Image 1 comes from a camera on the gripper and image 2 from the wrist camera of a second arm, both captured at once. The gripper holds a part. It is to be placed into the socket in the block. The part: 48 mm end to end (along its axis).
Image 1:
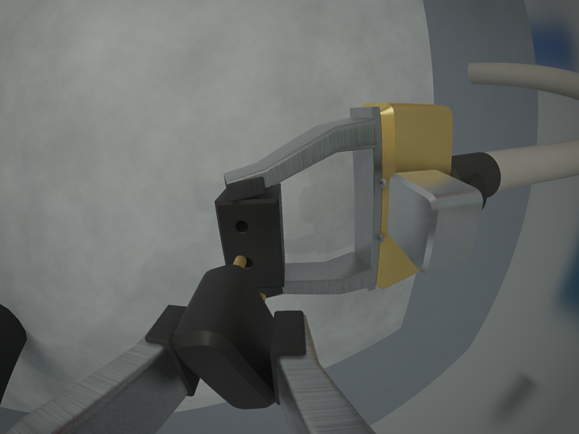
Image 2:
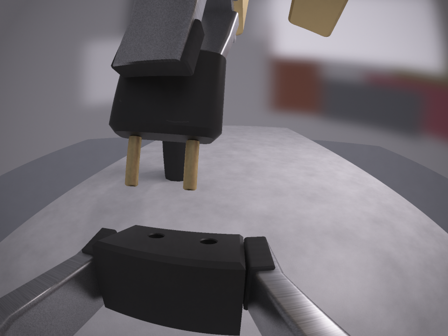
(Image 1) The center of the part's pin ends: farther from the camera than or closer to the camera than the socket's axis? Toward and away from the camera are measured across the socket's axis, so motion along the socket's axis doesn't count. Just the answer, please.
Farther

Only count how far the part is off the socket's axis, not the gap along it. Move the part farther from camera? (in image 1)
No

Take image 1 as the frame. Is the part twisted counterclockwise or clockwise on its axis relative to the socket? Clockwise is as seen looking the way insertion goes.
Counterclockwise

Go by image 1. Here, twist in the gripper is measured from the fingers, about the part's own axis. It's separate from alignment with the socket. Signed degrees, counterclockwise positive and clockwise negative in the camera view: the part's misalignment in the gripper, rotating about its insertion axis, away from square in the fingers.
19°

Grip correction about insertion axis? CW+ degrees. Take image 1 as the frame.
+19°

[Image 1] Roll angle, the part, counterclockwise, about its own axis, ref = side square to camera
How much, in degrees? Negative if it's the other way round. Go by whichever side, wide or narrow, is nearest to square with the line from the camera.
36
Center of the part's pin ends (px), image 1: (251, 278)
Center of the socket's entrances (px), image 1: (244, 246)
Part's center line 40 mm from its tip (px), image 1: (232, 360)
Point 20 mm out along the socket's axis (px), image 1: (235, 271)
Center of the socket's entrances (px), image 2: (181, 238)
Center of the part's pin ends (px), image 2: (160, 188)
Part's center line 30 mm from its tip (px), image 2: (169, 98)
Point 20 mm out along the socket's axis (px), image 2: (181, 180)
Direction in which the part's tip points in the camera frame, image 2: [-0.06, 1.00, -0.06]
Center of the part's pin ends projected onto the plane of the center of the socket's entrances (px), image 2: (160, 241)
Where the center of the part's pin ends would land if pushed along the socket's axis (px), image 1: (256, 256)

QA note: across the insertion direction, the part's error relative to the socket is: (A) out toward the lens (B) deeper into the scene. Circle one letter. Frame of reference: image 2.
A

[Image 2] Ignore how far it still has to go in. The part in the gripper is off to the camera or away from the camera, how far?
To the camera, 3 mm.
